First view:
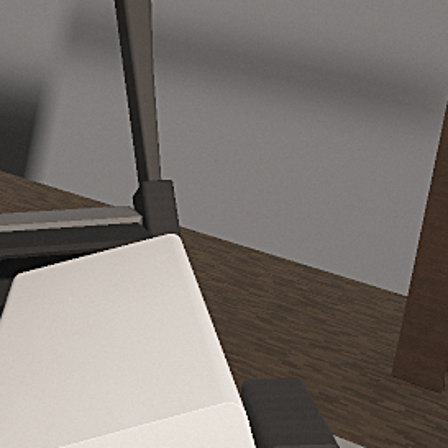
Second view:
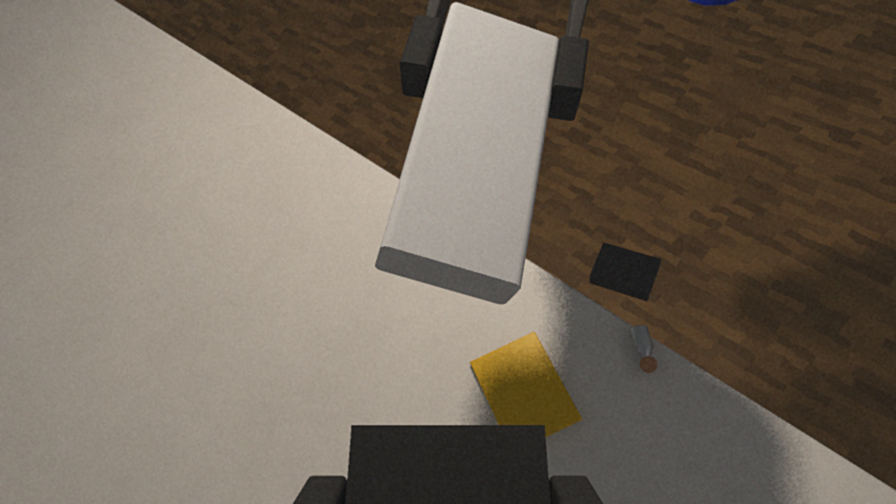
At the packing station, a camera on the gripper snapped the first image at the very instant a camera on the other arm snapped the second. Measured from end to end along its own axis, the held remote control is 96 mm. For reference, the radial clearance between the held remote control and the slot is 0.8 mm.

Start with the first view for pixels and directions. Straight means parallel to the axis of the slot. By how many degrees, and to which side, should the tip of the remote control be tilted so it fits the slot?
11° to the left
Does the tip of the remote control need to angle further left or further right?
Further left
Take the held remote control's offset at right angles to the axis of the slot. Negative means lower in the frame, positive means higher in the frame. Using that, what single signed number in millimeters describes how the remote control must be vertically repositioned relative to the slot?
-11.2 mm
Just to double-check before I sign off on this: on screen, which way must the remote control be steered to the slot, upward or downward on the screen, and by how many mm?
Downward, 11.2 mm
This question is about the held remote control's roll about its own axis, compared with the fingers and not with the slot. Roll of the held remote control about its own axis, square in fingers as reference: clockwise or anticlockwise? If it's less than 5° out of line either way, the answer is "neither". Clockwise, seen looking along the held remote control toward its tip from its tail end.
Anticlockwise
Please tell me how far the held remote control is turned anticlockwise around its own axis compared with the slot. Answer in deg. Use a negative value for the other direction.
14
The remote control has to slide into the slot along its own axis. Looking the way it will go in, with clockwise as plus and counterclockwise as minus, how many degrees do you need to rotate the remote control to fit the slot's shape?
+14°
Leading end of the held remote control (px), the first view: (103, 288)
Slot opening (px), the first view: (72, 288)
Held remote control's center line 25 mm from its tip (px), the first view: (104, 323)
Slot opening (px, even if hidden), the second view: (447, 434)
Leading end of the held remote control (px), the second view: (446, 277)
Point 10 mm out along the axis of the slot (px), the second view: (447, 396)
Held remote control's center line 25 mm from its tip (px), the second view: (462, 203)
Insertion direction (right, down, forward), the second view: [0.00, 0.89, -0.47]
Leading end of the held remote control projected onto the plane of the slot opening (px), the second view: (446, 425)
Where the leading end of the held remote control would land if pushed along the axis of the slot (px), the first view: (73, 247)
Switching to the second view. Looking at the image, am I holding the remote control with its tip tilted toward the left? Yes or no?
Yes
